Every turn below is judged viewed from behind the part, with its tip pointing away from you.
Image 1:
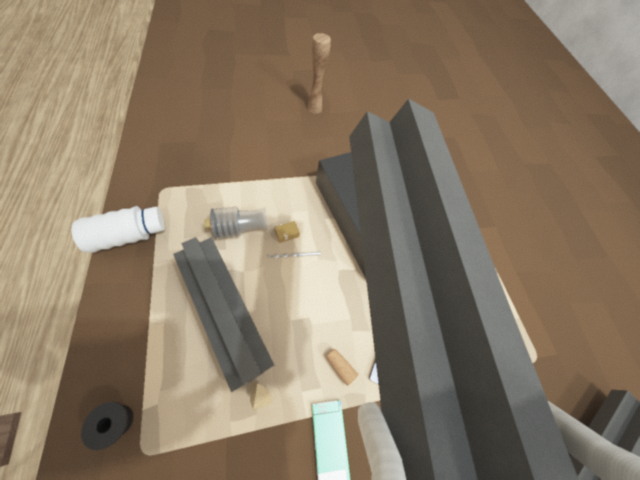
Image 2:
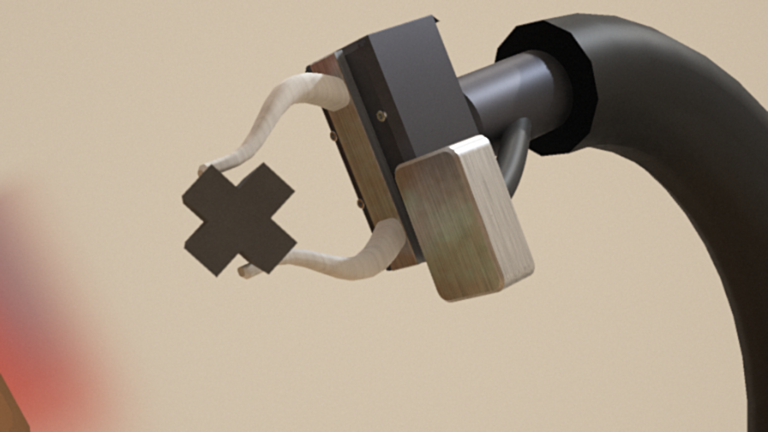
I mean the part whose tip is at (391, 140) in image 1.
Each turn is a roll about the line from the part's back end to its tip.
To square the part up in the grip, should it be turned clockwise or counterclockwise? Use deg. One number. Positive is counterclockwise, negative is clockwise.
25
